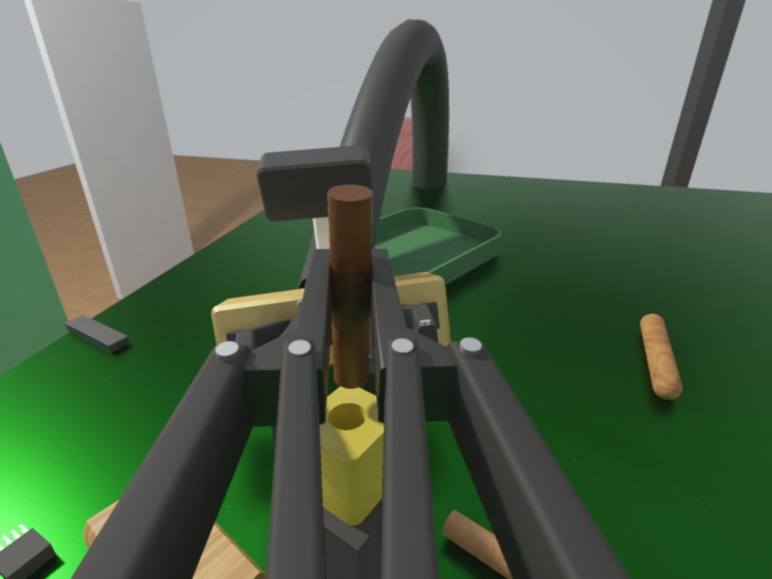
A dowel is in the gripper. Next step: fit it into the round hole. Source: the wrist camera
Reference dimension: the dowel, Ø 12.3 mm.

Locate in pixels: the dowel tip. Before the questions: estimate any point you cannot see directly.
x=351, y=376

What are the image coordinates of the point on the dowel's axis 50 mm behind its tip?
x=350, y=250

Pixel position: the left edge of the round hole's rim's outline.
x=328, y=417

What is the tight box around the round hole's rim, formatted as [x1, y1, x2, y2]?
[328, 402, 366, 430]

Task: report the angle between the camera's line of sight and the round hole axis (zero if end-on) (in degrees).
47 degrees

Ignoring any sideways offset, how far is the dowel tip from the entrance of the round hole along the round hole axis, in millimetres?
10 mm

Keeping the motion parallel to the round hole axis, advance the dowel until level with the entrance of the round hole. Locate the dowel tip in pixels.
x=352, y=398

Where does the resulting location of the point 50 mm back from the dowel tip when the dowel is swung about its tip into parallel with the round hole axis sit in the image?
x=345, y=244

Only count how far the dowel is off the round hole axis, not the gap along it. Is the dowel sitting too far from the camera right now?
Yes

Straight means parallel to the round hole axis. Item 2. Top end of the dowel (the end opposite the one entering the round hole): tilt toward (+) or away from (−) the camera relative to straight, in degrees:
5°

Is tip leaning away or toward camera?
away

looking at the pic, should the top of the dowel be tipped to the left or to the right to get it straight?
left

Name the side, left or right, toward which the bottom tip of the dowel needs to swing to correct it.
right
